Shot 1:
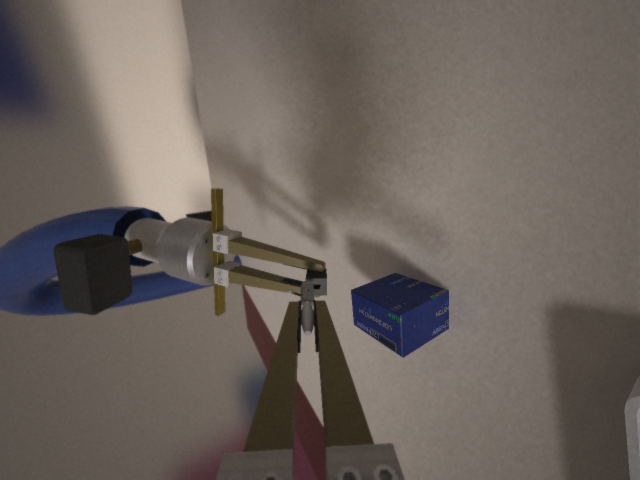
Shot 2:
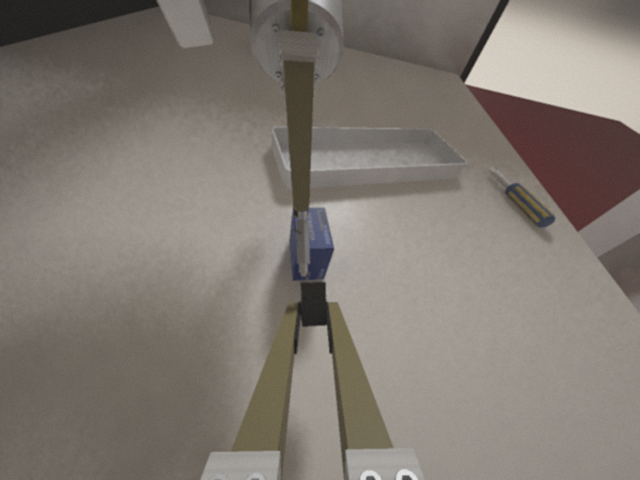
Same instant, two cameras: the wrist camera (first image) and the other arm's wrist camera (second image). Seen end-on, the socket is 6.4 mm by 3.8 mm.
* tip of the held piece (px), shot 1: (307, 282)
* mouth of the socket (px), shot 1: (316, 287)
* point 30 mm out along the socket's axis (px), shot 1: (315, 305)
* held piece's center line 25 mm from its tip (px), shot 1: (307, 297)
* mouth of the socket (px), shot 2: (312, 282)
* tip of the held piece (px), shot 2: (303, 276)
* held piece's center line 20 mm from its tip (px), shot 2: (303, 242)
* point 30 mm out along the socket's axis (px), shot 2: (310, 232)
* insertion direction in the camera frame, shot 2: [0.03, 0.99, -0.13]
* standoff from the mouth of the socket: 4 mm
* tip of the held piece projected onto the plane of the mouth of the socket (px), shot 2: (303, 283)
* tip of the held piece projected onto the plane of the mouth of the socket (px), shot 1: (307, 280)
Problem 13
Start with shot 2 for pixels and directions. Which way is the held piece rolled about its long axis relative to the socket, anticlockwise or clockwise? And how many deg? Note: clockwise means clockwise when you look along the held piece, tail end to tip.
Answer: Unclear from this view: somewhere between 28 degrees clockwise and 2 degrees anticlockwise. A closer look or another angle would help.
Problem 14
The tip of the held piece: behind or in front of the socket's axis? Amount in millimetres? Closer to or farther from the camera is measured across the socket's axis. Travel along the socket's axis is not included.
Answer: 7 mm in front
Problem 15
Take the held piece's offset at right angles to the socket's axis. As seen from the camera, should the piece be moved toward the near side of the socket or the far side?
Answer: far
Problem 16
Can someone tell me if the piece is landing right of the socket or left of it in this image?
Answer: It's landing left of it.
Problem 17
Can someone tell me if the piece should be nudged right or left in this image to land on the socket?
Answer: It should be nudged right.
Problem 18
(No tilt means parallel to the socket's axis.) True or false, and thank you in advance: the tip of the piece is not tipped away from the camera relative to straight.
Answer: True
